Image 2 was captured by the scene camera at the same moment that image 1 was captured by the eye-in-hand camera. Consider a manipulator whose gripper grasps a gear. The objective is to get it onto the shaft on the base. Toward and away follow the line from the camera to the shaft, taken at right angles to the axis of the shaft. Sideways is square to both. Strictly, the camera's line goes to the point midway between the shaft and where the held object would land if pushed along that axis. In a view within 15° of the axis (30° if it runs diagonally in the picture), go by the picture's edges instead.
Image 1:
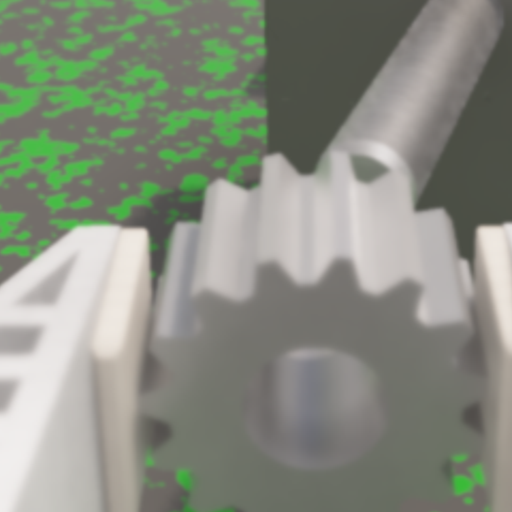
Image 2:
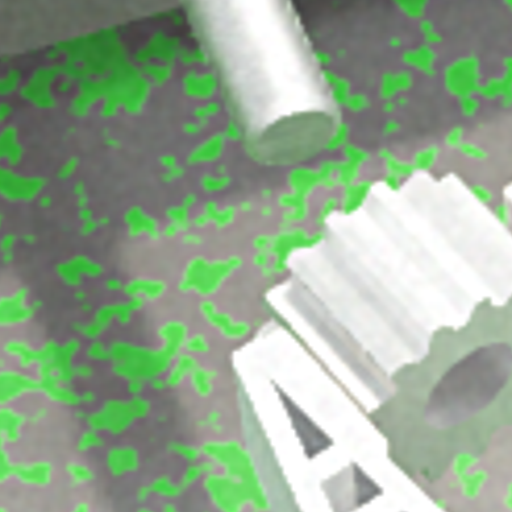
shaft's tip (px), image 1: x=361, y=192
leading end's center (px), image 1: x=314, y=289
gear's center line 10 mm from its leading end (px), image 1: x=315, y=365
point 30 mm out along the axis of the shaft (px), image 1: x=251, y=380
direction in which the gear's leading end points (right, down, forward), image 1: [-0.01, -0.42, 0.91]
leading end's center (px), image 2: x=366, y=274
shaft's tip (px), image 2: x=295, y=137
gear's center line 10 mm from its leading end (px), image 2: x=434, y=347
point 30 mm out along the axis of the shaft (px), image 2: x=407, y=387
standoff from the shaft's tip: 17 mm
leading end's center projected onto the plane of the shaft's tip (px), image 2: x=303, y=134
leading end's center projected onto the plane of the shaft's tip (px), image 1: x=369, y=193
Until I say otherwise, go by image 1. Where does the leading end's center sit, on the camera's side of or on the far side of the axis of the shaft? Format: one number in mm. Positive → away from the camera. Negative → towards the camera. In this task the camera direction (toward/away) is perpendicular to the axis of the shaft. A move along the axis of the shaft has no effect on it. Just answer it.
0
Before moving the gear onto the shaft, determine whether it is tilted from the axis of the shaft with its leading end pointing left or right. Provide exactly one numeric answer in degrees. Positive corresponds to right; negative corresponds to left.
-15.3
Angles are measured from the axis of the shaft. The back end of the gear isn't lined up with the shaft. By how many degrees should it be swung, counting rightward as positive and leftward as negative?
-15.3°
